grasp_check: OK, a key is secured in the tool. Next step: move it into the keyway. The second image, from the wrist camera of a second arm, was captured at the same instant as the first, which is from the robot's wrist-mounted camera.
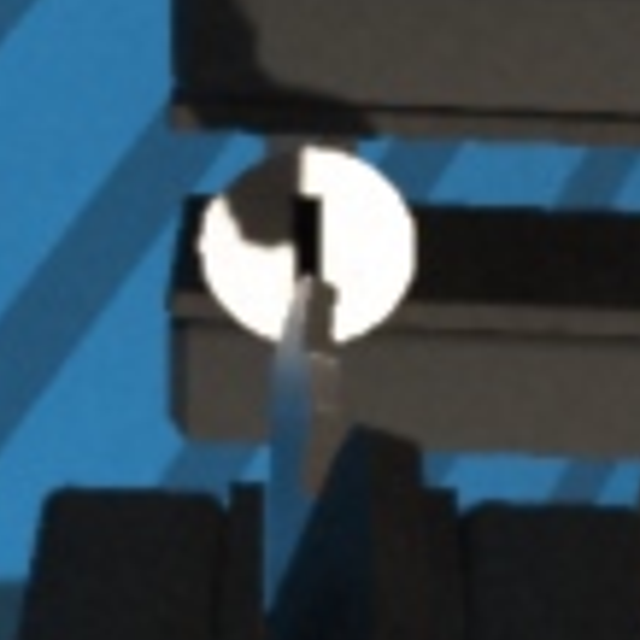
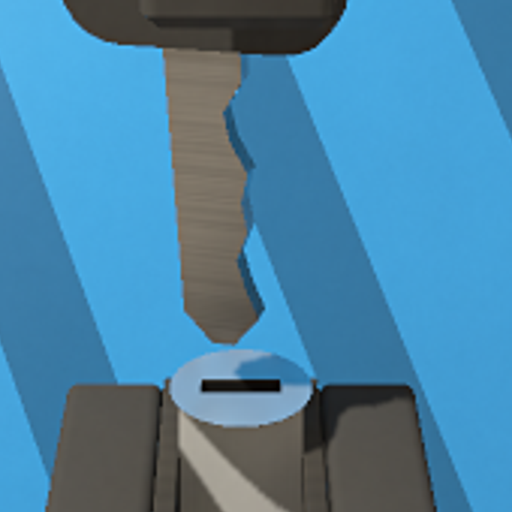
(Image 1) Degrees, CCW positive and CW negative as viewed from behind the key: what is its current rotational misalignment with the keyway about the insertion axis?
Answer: -19°
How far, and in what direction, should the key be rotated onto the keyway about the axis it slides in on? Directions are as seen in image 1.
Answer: 19 degrees counterclockwise
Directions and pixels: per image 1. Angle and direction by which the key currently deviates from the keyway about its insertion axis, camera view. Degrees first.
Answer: 19° clockwise
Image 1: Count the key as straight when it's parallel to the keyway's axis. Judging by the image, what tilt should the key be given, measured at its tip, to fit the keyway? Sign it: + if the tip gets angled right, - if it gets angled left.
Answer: 2°
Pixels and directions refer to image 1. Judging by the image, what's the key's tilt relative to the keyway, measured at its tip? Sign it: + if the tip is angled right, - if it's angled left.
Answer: -2°
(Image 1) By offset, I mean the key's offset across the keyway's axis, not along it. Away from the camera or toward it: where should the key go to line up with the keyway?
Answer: Toward it
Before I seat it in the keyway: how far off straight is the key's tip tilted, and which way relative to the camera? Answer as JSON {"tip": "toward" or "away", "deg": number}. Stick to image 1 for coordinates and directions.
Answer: {"tip": "toward", "deg": 4}
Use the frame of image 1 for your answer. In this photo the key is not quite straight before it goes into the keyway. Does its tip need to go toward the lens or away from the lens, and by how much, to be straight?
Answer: Away from the lens, 4°
